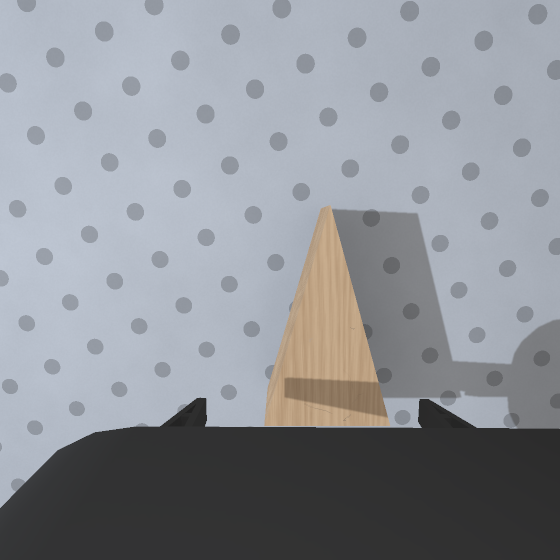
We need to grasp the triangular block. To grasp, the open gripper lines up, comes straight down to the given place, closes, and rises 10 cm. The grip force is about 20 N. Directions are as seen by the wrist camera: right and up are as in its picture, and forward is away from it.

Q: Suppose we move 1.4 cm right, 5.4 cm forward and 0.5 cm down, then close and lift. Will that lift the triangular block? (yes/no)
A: yes

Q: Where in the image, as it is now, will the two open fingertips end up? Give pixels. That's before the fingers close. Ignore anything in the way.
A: (258, 379) and (405, 380)

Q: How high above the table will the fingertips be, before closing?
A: 0.4 cm
